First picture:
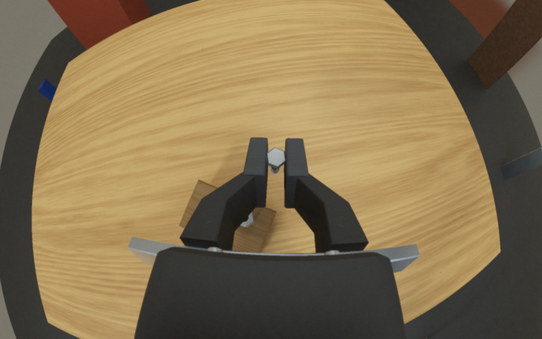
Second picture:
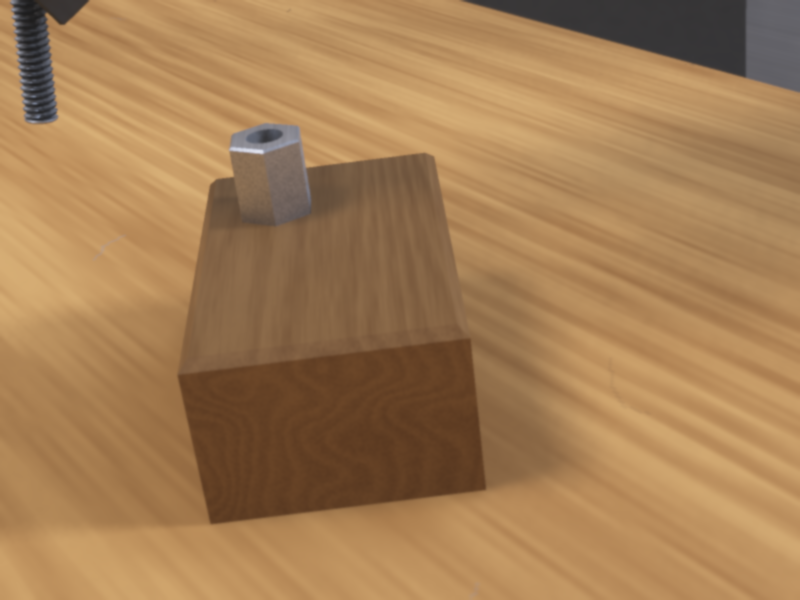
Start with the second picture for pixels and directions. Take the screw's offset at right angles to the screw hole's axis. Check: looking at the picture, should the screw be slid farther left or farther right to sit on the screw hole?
Farther right

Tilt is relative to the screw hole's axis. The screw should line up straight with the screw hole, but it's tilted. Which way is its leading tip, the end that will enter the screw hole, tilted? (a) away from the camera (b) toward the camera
b

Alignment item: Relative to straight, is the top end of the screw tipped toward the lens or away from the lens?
The top end is tipped 2.2° away from the lens.

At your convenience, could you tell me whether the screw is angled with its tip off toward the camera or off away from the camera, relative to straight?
Toward

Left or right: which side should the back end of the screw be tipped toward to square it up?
Left

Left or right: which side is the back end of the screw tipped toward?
Right

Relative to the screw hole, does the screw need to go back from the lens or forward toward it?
Forward toward the lens, 15 mm.

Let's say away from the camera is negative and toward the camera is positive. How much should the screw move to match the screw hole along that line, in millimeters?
+15 mm
